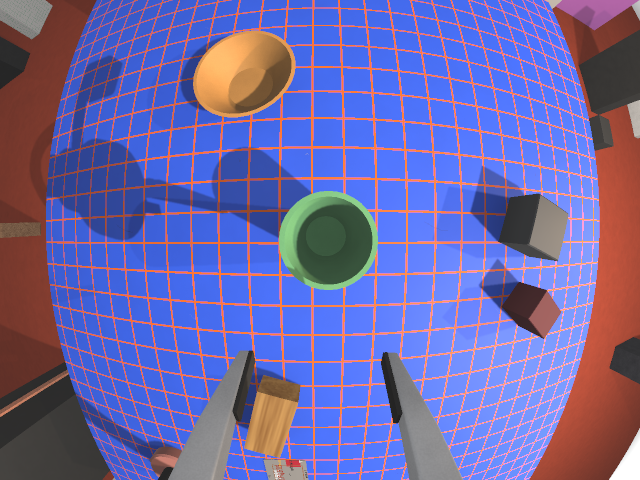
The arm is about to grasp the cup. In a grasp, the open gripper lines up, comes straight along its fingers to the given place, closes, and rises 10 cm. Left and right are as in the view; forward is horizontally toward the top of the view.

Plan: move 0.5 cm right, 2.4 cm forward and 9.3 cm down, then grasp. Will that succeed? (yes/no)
no

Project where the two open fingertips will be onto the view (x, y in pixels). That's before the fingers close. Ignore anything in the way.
(286, 274) and (364, 275)

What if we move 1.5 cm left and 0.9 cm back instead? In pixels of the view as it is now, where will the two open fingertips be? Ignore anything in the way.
(228, 369) and (351, 374)

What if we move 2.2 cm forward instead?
(251, 313) and (384, 315)

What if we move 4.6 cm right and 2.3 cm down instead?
(346, 339) and (448, 333)

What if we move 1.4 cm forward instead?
(252, 330) and (383, 331)
